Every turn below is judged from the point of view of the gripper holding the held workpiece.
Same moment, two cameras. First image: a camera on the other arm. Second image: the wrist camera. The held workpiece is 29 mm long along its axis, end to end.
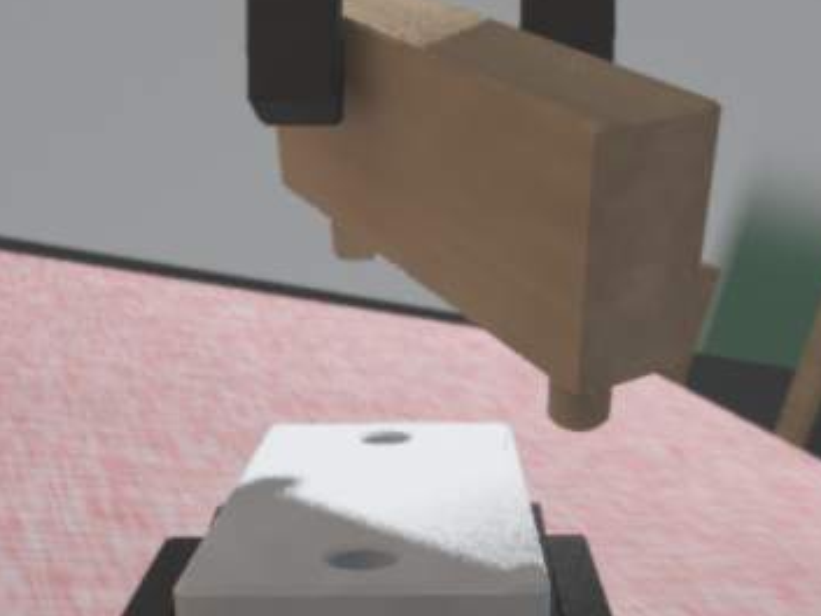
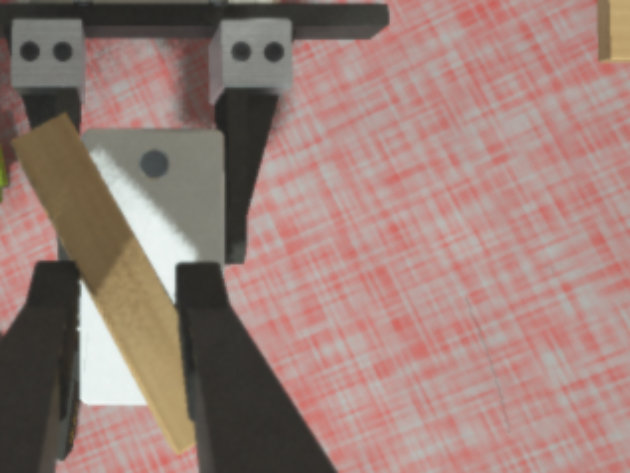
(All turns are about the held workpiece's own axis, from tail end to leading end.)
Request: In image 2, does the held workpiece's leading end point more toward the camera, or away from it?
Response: Away
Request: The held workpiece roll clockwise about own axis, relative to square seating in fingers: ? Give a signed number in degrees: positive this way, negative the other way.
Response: -30
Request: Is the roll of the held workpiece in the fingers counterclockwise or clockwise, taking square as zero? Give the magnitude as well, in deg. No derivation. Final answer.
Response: Counterclockwise, 30°
